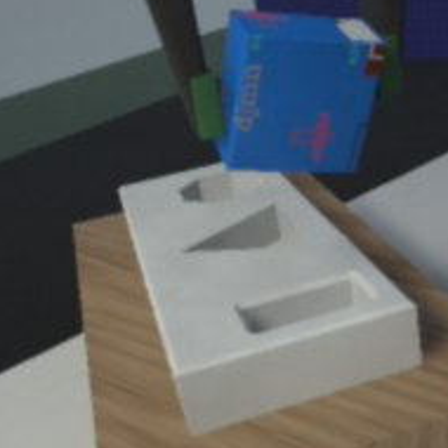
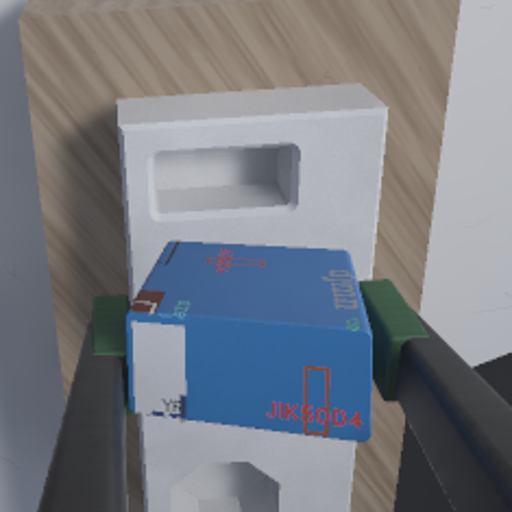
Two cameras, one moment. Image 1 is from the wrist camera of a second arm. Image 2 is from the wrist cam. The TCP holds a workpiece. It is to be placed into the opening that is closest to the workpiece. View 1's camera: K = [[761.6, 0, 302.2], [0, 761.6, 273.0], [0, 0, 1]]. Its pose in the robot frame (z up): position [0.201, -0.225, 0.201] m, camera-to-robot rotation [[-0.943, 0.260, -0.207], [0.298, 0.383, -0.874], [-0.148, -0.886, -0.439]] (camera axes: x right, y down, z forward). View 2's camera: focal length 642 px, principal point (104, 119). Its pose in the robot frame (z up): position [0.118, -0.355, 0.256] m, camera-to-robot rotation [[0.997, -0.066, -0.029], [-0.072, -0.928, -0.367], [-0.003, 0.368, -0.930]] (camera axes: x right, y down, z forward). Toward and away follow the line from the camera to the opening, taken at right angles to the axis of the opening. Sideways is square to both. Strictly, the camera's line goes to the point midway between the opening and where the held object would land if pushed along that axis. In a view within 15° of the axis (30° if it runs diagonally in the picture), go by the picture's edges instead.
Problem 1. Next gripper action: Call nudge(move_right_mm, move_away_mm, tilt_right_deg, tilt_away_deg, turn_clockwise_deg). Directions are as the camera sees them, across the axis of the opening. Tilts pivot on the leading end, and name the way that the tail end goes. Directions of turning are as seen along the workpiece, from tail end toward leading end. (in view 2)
nudge(1.4, -0.1, 10, 19, 0)
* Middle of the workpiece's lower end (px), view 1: (285, 156)
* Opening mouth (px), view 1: (305, 300)
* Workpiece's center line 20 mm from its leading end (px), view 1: (295, 97)
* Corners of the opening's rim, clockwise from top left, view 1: (238, 304), (352, 273), (374, 296), (253, 331)
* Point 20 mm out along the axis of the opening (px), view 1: (296, 248)
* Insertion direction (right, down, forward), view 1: [0.15, 0.89, 0.44]
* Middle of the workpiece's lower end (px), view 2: (255, 286)
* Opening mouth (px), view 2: (223, 183)
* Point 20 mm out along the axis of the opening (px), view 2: (235, 215)
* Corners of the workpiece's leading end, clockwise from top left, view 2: (166, 240), (350, 249), (349, 334), (167, 319)
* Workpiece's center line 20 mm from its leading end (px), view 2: (250, 322)
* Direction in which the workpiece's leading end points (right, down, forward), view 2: [0.27, -0.13, 0.95]
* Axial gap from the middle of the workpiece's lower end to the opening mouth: 5.2 cm
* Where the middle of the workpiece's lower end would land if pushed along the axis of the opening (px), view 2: (219, 185)
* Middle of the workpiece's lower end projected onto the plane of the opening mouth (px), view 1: (308, 299)
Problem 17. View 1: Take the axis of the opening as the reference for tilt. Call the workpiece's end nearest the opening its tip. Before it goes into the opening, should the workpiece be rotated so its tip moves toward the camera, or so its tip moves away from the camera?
It should be rotated so its tip moves toward the camera.
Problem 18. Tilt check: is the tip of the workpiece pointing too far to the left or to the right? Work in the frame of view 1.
left
